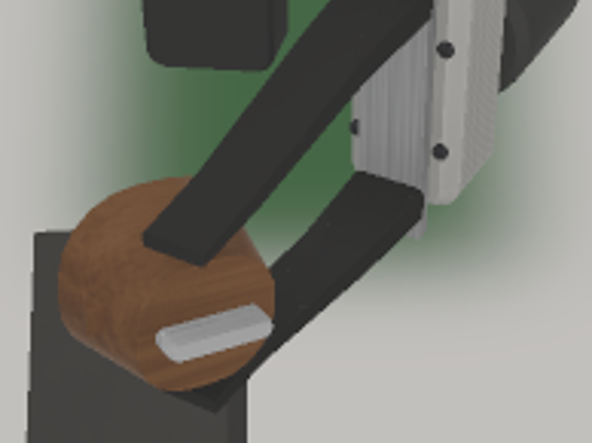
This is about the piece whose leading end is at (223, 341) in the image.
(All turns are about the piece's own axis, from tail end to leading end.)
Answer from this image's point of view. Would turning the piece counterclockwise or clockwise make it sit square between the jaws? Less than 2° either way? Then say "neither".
Counterclockwise
